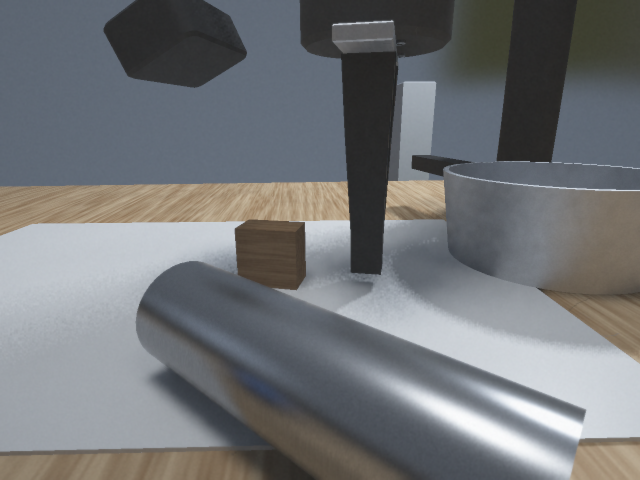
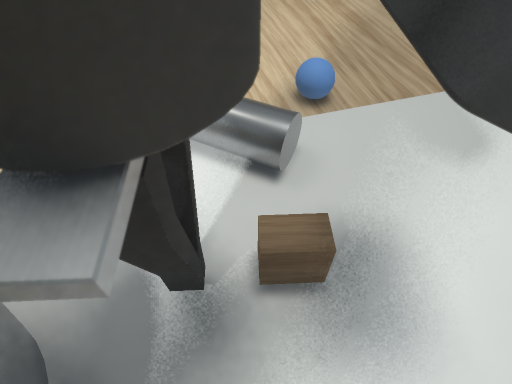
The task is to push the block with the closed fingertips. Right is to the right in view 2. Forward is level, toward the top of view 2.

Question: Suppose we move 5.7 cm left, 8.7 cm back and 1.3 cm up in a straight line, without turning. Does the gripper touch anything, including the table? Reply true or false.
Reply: true
